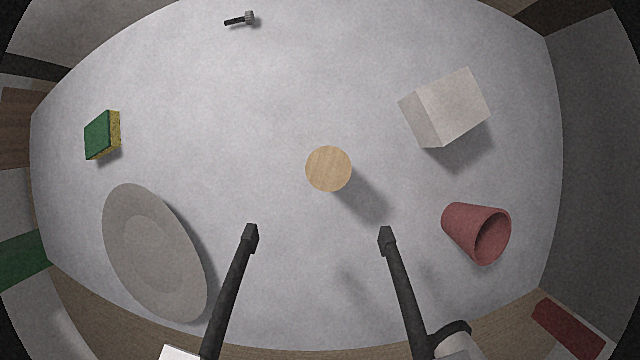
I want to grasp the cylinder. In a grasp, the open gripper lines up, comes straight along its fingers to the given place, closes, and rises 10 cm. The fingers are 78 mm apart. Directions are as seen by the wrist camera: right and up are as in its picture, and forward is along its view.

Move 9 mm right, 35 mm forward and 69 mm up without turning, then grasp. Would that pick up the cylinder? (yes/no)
no
